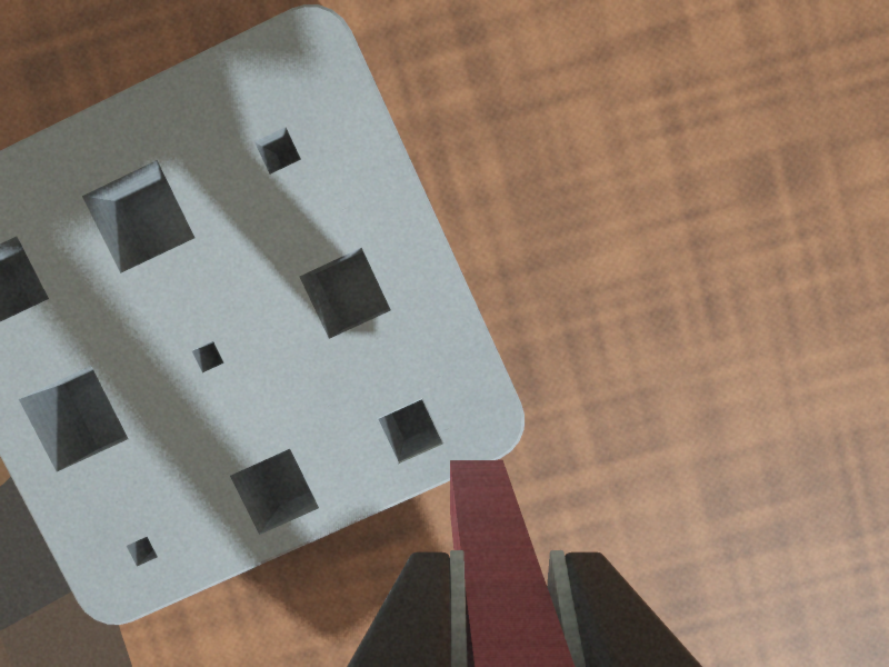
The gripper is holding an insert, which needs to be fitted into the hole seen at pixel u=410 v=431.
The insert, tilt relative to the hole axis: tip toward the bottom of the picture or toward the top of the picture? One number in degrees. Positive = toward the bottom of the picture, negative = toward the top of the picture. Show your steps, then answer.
Tip at (476, 485)
50 mm back along its center line: (504, 620)
If it were straight, that would be at (487, 608)
The difference has a component of 11.6 px toward the bottom of the picture
At about 7.73 px/mm, that's 11.6 / 7.73 = 1.5 mm
Its rear end leans asin(1.5 / 50) = 2° that way, so its tip points toward the top of the picture
Answer: -2

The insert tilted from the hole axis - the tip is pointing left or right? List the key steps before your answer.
Tip at (476, 485)
50 mm back along its center line: (504, 620)
If it were straight, that would be at (487, 608)
The difference has a component of 17.4 px right
At about 8.09 px/mm, that's 17.4 / 8.09 = 2.2 mm
Its rear end leans asin(2.2 / 50) = 3° that way, so its tip points left
Answer: left

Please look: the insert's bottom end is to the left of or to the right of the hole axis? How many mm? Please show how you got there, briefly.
Tip at (476, 485), hole at (410, 431)
Gap along the axis ≈ 35.0 mm
Pushed straight in, it lands at (472, 440)
Its miss has a component of 62.0 px right
Scale that way ≈ 4.28 px/mm
Offset = 62.0 / 4.28 = 14.5 mm
Answer: 14.5 mm right

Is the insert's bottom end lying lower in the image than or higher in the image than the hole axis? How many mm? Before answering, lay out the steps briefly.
Tip at (476, 485), hole at (410, 431)
Gap along the axis ≈ 35.0 mm
Pushed straight in, it lands at (472, 440)
Its miss has a component of 8.8 px toward the bottom of the picture
Scale that way ≈ 4.2 px/mm
Offset = 8.8 / 4.2 = 2.1 mm
Answer: 2.1 mm lower

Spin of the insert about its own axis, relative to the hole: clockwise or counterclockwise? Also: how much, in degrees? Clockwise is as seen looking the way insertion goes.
25 degrees clockwise
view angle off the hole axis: 14 degrees
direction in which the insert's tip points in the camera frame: [-0.03, -0.14, 0.99]
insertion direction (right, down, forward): [0.01, -0.11, 0.99]
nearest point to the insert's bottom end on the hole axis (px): (399, 474)
